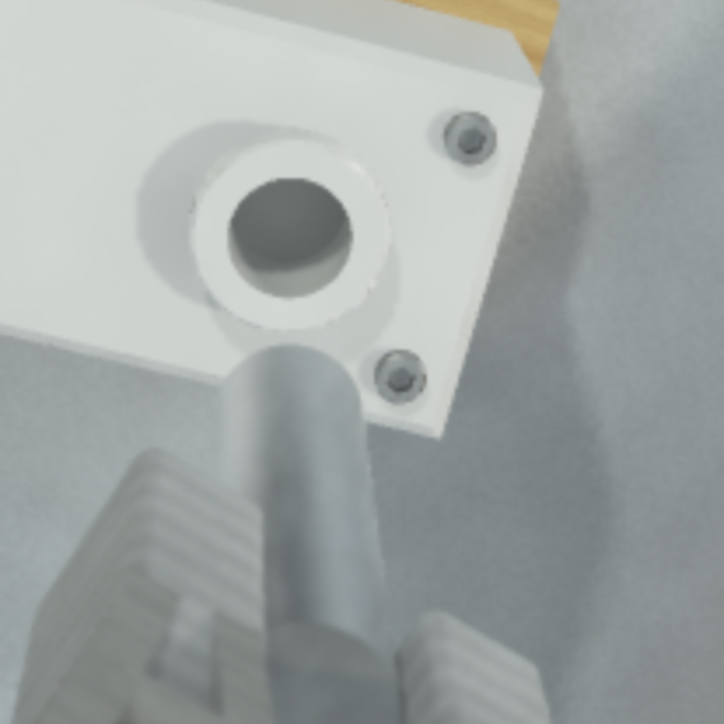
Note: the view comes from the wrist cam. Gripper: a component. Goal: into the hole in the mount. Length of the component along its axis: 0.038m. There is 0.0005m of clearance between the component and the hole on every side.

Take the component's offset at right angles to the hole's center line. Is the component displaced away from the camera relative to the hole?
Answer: No
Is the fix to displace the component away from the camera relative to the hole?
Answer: Yes
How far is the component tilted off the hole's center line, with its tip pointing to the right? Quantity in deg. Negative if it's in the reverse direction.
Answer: 0
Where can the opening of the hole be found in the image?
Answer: (289, 238)
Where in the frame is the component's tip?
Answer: (288, 415)
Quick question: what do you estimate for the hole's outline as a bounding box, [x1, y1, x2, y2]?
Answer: [227, 178, 352, 298]
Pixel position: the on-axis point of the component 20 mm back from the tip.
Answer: (293, 552)
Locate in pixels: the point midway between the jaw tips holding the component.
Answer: (289, 643)
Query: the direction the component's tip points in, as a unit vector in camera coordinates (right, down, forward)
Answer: [-0.09, -0.15, 0.99]
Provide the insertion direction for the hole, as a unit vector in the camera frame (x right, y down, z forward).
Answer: [-0.09, -0.15, 0.99]
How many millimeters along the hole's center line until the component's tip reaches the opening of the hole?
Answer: 42.2 mm
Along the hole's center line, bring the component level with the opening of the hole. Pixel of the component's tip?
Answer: (280, 224)
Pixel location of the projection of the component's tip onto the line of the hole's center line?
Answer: (300, 432)
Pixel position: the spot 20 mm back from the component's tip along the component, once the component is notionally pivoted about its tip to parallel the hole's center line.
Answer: (293, 552)
